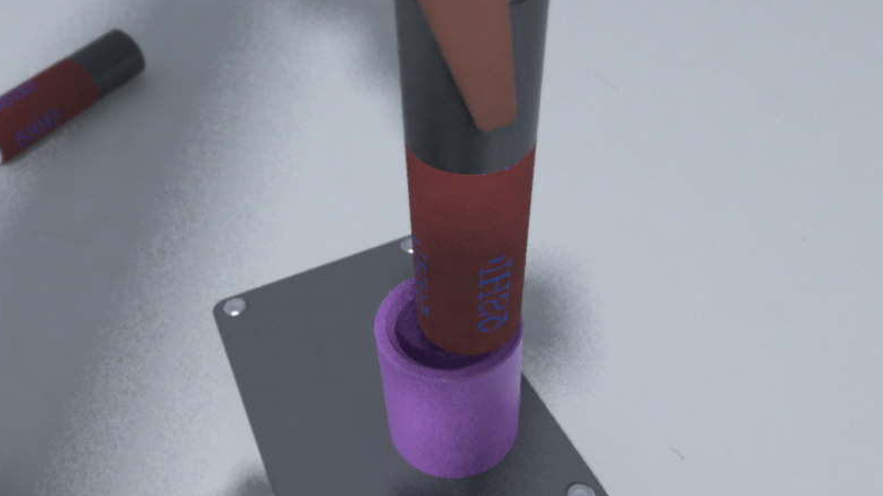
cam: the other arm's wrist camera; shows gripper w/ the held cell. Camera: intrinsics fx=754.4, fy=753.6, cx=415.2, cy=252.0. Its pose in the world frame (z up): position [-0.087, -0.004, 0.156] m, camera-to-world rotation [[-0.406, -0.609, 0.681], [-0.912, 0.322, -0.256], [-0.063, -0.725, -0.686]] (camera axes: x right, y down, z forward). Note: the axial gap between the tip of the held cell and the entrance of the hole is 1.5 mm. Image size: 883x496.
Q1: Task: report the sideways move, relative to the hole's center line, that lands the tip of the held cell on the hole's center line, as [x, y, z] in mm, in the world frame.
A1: [1.4, 3.4, 0.0]
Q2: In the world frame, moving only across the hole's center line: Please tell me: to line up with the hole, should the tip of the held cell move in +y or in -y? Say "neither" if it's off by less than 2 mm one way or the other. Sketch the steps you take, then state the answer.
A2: Move right ≈ -3.7 mm, along [-0.42, -0.91, 0.00]
Move away from the camera ≈ -0.1 mm, along [0.91, -0.42, 0.00]
y: -3.7 × -0.91 + -0.1 × -0.42 = 3.4 mm
Answer: +y
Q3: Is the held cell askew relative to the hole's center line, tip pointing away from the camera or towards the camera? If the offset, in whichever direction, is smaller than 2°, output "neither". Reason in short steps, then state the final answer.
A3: If it were straight, the held cell would be seen about 42° from end-on
It's seen about 37° from end-on
Its top leans 42 - 37 = 5° towards the camera, so its tip points away from the camera
Answer: Away
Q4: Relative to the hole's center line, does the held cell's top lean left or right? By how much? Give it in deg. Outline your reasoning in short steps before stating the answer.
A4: Tip at (468,313)
30 mm back along its center line: (469,190)
If it were straight, that would be at (465,180)
The difference has a component of 3.3 px right
At about 6.7 px/mm, that's 3.3 / 6.7 = 0.5 mm
Its top leans asin(0.5 / 30) = 1° that way, so its tip points left
Answer: 1° right
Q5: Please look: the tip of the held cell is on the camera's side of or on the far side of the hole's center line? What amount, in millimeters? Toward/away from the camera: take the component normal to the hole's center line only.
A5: 0.1 mm to the far side
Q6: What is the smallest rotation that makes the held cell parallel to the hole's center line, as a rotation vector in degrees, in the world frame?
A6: [1, 4, 0]
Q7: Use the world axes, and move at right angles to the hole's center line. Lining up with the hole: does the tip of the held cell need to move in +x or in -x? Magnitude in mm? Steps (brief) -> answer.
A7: Move right ≈ -3.7 mm, along [-0.42, -0.91, 0.00]
Move away from the camera ≈ -0.1 mm, along [0.91, -0.42, 0.00]
x: -3.7 × -0.42 + -0.1 × 0.91 = 1.5 mm
Answer: 1.5 mm +x
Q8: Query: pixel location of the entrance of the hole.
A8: (448,320)
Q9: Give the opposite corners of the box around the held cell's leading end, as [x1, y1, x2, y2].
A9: [417, 274, 520, 356]
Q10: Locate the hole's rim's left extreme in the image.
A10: (394,322)
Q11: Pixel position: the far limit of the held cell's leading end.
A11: (467,274)
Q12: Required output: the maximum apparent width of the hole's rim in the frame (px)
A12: 109
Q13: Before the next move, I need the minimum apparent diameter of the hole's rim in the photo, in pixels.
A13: 82
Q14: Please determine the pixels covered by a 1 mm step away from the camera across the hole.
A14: 4.2
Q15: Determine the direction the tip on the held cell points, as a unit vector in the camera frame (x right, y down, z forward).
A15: [0.05, 0.67, 0.74]
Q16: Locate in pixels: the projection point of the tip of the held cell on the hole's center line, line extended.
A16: (448,314)
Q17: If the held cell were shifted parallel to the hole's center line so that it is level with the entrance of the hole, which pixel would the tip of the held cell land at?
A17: (468,319)
